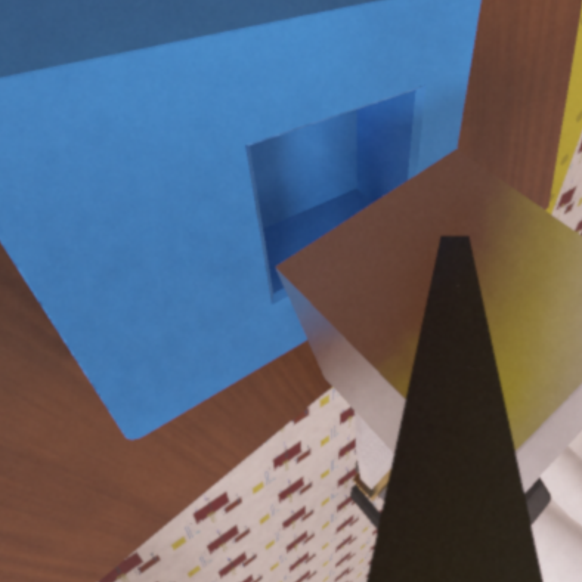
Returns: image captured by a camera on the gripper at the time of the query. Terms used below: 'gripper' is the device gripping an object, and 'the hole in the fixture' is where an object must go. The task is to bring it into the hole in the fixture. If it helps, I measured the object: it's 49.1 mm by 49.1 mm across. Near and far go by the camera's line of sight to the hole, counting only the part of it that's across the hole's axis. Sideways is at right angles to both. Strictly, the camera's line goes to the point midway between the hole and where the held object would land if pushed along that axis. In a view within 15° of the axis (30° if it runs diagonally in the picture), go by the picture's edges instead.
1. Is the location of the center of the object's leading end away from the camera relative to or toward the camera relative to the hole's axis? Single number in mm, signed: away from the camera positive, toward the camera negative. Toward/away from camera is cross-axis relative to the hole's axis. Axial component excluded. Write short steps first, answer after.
Leading end at [384, 271], hole at [346, 198]
Gap along the axis ≈ 34.1 mm
Pushed straight in, it lands at [305, 200]
Its miss has a component of 29.6 px toward the camera
Scale that way ≈ 2.34 px/mm
Offset = 29.6 / 2.34 = 12.6 mm
=> -12.6
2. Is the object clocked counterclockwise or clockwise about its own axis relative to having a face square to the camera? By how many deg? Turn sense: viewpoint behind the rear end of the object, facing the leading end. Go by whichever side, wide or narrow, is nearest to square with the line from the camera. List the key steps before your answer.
Across its leading end, its midline runs from [303, 330] to [455, 220]
Square to the camera, that would run from [317, 345] to [450, 199]
So it's rolled about 22° clockwise
=> clockwise, 22 degrees
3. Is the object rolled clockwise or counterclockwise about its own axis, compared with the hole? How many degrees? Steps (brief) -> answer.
Across its leading end, its midline runs from [303, 330] to [455, 220]
Matched to the hole, that would run from [299, 318] to [454, 232]
So it's rolled about 11° counterclockwise
=> counterclockwise, 11 degrees
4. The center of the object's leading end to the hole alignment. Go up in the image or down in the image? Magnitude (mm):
up, 8.2 mm
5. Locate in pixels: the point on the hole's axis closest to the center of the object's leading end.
[423, 263]
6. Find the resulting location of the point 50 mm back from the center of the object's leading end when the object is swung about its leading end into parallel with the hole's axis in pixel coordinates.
[536, 406]
